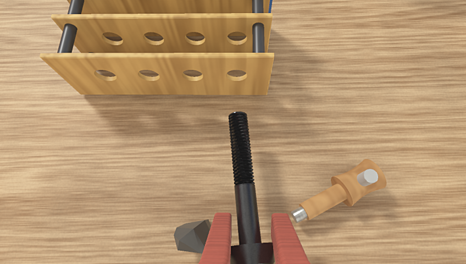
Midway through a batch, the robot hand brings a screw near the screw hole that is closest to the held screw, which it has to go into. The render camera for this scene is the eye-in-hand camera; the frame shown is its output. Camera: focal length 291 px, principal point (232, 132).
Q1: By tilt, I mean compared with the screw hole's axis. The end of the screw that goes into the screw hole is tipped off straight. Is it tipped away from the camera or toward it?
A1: away
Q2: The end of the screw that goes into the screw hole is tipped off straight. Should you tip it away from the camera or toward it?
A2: toward
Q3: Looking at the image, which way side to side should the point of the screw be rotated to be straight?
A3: Right
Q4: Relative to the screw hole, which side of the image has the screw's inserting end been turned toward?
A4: Left
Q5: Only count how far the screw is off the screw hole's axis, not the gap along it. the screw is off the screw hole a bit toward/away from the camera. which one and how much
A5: away, 1.9 mm
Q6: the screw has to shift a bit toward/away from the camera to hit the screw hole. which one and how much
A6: toward, 1.9 mm
